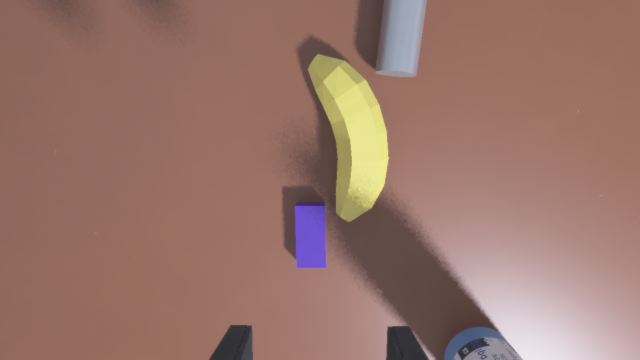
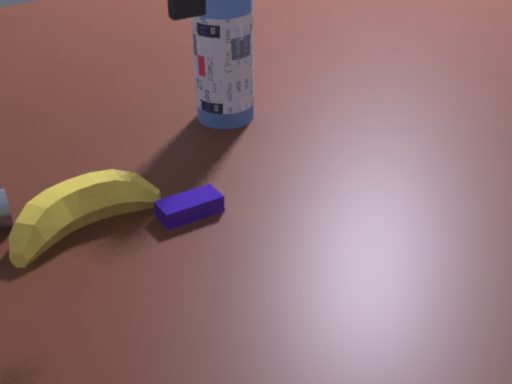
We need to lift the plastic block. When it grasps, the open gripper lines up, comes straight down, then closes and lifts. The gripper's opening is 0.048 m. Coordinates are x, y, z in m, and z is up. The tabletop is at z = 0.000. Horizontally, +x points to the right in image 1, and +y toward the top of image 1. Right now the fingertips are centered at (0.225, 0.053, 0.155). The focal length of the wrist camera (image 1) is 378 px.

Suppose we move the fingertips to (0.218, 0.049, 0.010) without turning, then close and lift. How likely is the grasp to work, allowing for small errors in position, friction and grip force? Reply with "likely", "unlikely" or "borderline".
borderline

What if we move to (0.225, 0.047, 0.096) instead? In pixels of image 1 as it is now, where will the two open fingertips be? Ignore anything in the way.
(273, 295) and (366, 296)

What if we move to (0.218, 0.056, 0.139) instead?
(243, 321) and (363, 322)
